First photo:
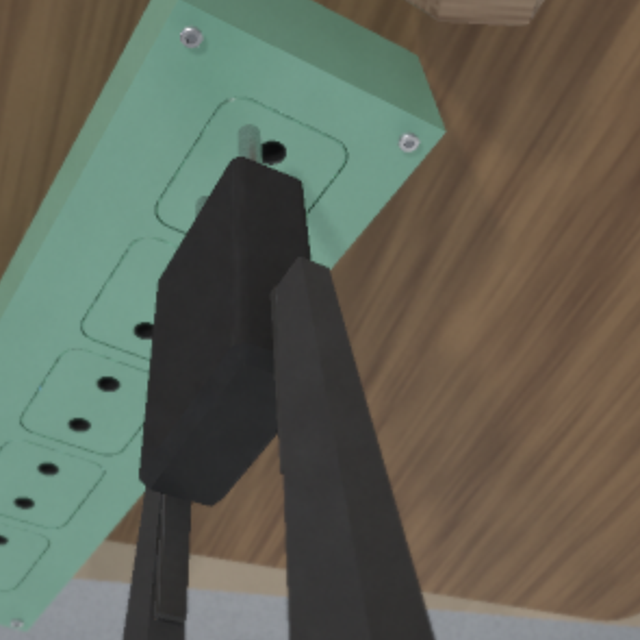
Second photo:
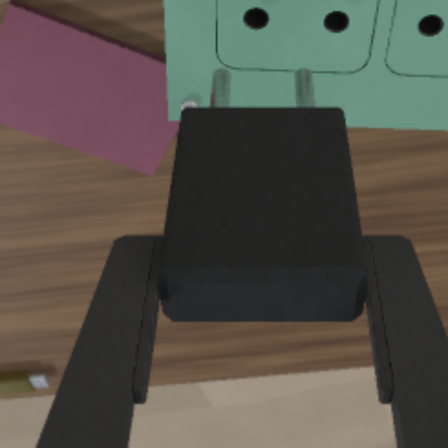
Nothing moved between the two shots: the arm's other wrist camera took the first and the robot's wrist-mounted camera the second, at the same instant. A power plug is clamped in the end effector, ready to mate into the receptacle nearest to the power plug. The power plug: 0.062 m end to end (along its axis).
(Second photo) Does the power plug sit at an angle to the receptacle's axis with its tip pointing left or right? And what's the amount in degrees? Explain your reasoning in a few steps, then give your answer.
Tip at (262, 74)
50 mm back along its center line: (262, 245)
If it were straight, that would be at (262, 245)
The difference has a component of 0.0 px right
At about 5.7 px/mm, that's 0.0 / 5.7 = 0.0 mm
Its rear end leans asin(0.0 / 50) = 0° that way
Final answer: 0 degrees
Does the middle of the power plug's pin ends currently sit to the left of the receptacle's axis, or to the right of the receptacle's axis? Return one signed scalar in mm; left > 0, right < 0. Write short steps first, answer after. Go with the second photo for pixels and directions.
Tip at (262, 74), receptacle at (296, 20)
Gap along the axis ≈ 9.2 mm
Pushed straight in, it lands at (262, 51)
Its miss has a component of 34.7 px left
Scale that way ≈ 4.17 px/mm
Offset = 34.7 / 4.17 = 8.3 mm
Final answer: 8.3
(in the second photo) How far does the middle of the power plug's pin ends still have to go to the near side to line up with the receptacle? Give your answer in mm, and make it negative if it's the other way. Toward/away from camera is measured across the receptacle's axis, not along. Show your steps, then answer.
The second photo: tip at (262, 74), receptacle at (296, 20)
The first photo: tip at (227, 168), receptacle at (249, 184)
Let g be the gap along the axis, d the offset away from the second photo's camera, and s the offset to the right in the second photo
s ≈ -8.3 mm
In the second photo it looks 11.9 mm out along the axis: 0.54 g + 0.84 d + 0.04 s = 11.9
In the first photo it looks -3.3 mm out along the axis: 0.61 g - 0.34 d + 0.71 s = -3.3
Solving: g = 9.1 mm, d = 8.7 mm
Final answer: 8.7
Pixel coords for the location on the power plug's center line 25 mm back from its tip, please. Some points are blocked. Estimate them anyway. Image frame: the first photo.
(226, 255)
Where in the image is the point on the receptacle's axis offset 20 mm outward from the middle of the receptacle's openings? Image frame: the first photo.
(251, 248)
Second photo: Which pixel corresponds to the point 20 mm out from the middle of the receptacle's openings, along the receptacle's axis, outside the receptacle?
(300, 70)
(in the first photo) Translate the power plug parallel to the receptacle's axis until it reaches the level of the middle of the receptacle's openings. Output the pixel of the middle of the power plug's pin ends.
(227, 141)
